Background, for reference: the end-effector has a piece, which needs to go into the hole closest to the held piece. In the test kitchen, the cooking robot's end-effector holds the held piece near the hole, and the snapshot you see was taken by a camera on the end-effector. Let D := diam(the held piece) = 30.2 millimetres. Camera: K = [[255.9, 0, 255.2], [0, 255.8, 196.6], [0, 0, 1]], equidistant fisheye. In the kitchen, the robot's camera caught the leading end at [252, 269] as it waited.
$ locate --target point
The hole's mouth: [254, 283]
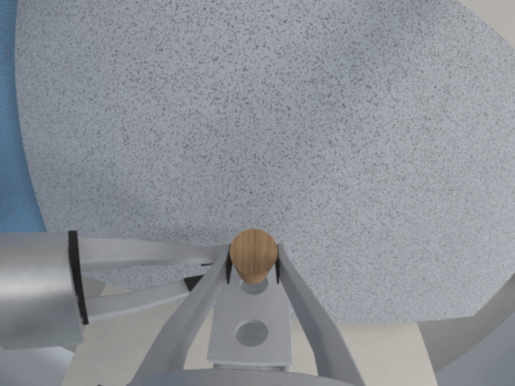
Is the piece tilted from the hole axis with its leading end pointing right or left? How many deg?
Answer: 1 degree left
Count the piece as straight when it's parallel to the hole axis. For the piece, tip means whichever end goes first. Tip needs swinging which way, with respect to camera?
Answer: Toward the camera.
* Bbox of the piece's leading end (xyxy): [237, 254, 267, 284]
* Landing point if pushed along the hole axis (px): [253, 286]
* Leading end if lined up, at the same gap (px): [253, 266]
